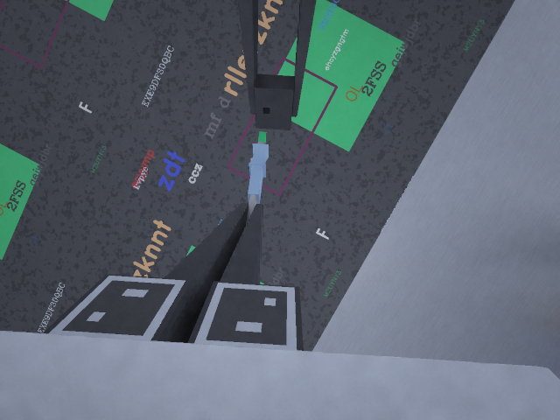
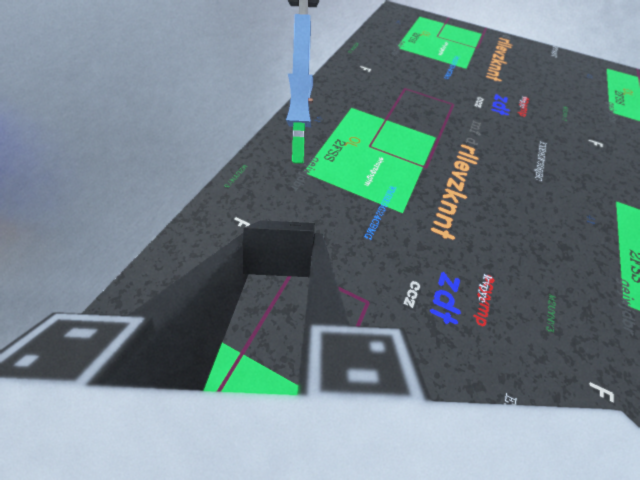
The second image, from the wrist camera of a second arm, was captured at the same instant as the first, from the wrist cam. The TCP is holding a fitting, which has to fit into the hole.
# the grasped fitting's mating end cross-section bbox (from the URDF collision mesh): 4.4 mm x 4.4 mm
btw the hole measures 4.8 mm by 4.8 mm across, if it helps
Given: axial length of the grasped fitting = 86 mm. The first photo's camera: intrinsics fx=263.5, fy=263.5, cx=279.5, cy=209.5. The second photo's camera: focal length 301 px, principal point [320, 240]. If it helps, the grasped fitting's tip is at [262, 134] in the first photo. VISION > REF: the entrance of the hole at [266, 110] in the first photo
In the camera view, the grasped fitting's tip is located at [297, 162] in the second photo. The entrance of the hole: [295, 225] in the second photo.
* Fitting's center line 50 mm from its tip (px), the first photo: [254, 195]
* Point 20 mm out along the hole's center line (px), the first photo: [263, 129]
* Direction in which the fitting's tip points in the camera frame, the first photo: [0.05, -0.81, 0.58]
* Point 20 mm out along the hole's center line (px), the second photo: [297, 176]
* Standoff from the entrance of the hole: 25.4 mm
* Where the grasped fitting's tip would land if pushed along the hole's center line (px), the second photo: [295, 225]
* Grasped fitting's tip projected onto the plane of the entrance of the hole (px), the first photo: [266, 110]
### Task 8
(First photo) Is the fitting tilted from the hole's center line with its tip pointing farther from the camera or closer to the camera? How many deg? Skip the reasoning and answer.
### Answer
0°
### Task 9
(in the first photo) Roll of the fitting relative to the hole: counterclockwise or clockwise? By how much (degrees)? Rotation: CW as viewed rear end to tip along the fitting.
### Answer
Can't tell exactly from this view: somewhere between 27° clockwise and 15° counterclockwise. I'd look again from closer, or from another side.
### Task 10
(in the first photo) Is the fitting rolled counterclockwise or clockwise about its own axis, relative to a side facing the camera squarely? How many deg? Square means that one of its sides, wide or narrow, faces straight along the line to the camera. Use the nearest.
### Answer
Can't tell exactly from this view: probably between 27° clockwise and 15° counterclockwise. I'd look again from closer, or from another side.
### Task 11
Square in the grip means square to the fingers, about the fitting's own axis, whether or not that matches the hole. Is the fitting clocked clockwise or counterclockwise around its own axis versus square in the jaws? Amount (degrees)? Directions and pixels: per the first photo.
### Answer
Can't tell exactly from this view: somewhere between 22° clockwise and 20° counterclockwise. I'd look again from closer, or from another side.
